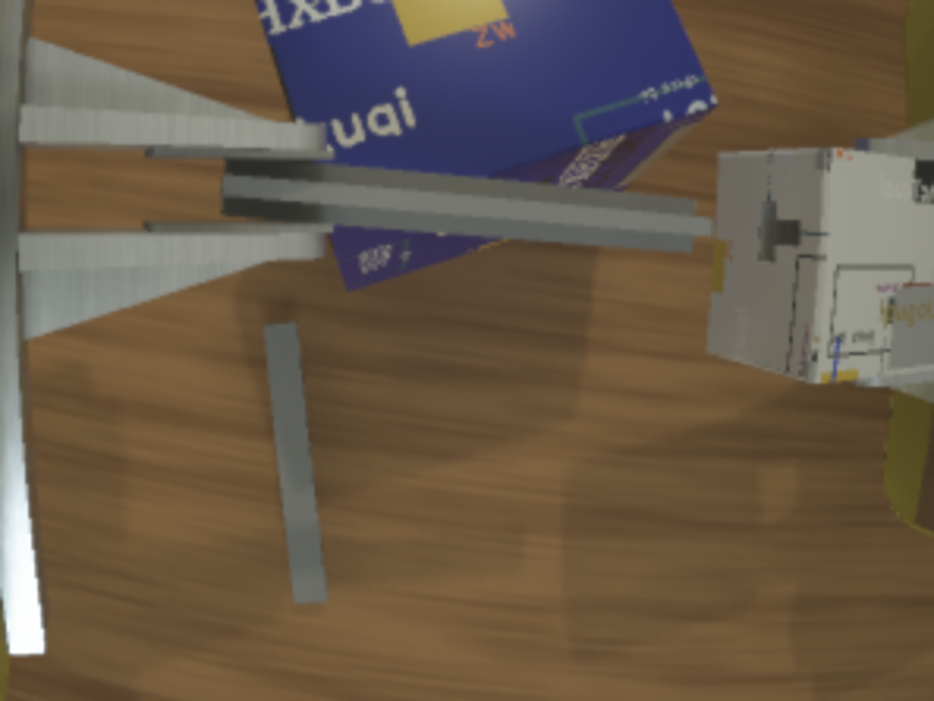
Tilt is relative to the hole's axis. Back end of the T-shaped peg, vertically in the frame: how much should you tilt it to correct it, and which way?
2°, down
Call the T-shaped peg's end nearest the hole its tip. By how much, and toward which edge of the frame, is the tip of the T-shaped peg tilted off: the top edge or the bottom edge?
2° toward the bottom edge
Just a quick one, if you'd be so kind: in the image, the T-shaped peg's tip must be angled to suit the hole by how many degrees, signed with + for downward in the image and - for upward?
-2°
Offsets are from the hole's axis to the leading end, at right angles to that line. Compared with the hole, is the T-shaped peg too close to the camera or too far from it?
Too far
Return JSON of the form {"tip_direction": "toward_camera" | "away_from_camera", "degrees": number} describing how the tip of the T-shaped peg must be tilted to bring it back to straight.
{"tip_direction": "away_from_camera", "degrees": 7}
